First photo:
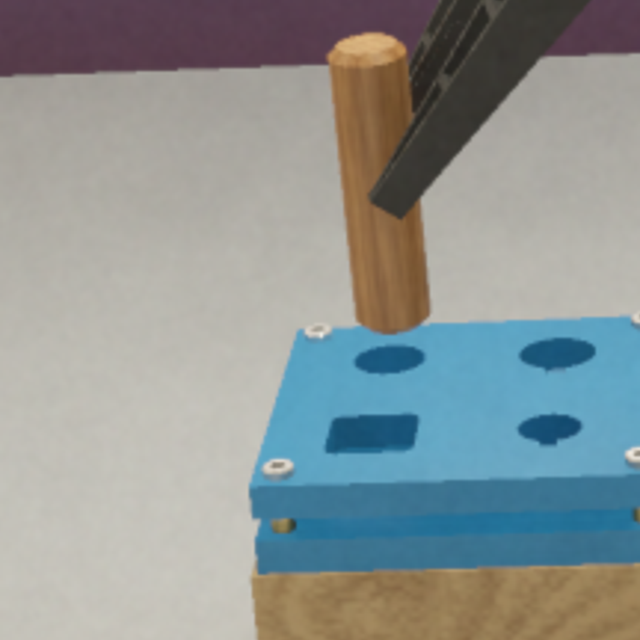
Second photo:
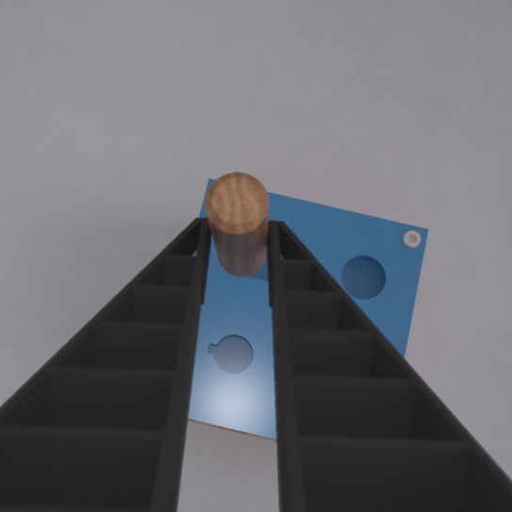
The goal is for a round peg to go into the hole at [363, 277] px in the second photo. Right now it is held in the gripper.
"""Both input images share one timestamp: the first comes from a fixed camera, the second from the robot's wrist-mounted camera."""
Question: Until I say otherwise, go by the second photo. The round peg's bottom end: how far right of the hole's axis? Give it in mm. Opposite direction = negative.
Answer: -44

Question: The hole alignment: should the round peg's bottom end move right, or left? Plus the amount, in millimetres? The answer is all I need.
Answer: 44 mm right

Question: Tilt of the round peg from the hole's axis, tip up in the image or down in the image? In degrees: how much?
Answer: 0.8° down

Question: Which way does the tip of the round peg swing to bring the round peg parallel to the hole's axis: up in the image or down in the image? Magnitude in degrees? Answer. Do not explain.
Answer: 0.8° up

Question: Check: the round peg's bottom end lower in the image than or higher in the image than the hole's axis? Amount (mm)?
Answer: 3 mm higher
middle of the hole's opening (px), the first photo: [389, 359]
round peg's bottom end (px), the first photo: [394, 322]
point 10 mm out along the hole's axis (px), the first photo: [385, 317]
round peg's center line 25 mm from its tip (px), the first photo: [382, 209]
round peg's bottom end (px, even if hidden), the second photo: [241, 253]
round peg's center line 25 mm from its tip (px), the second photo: [240, 235]
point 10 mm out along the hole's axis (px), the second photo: [368, 272]
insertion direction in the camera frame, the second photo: [-0.03, 0.21, 0.98]
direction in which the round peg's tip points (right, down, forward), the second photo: [0.00, 0.22, 0.97]
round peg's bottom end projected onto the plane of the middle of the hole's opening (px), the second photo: [240, 268]
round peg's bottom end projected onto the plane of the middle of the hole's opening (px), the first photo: [404, 441]

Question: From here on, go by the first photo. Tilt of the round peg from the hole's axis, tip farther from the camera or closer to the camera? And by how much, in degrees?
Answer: 1.9° farther

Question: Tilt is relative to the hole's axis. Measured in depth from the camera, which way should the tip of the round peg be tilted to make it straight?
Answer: Toward the camera
